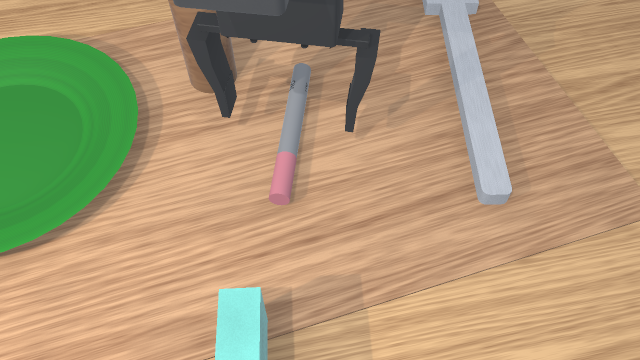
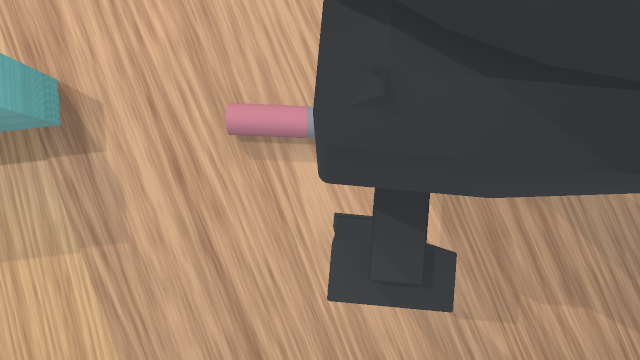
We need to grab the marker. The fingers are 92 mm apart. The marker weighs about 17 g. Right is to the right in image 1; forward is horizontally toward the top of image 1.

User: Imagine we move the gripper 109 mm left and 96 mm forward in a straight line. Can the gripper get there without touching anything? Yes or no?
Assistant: No
